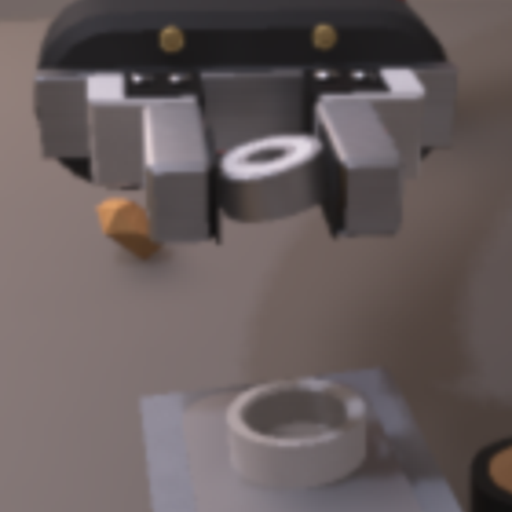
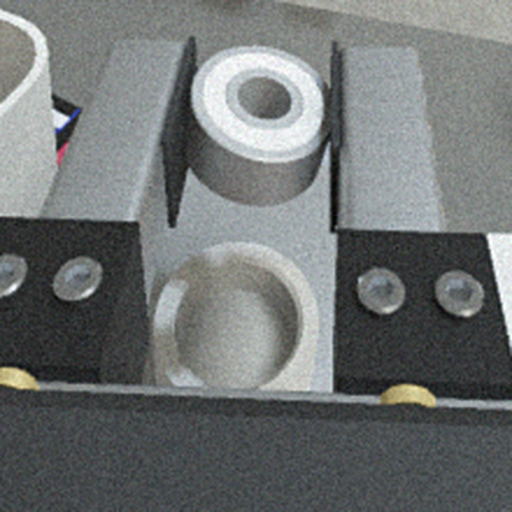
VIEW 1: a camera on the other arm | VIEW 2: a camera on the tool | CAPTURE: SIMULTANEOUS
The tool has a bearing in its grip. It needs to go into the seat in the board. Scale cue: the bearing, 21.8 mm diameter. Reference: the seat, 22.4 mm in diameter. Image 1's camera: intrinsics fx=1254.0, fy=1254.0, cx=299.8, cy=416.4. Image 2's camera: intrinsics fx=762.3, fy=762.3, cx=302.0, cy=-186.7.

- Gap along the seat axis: 47 mm
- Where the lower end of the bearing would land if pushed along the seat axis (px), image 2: (240, 331)
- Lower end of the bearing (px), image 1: (276, 199)
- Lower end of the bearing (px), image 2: (252, 142)

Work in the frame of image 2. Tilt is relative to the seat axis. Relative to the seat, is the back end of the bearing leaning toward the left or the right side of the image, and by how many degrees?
Toward the right side, 9 degrees
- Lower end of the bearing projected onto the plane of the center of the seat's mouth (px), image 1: (290, 406)

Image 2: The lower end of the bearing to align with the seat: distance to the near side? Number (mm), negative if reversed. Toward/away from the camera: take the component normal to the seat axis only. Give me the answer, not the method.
-2
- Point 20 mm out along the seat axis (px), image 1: (290, 325)
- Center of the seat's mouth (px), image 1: (295, 410)
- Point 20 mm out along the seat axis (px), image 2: (241, 244)
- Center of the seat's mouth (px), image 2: (237, 318)
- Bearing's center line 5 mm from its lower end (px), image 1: (271, 176)
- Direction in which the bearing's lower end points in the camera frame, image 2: [-0.22, 0.88, 0.41]
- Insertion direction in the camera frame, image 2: [-0.07, 0.90, 0.42]
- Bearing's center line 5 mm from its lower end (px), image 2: (258, 118)

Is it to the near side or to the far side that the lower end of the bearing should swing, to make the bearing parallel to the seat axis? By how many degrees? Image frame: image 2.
0°
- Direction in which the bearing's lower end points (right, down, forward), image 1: [0.20, 0.85, 0.49]
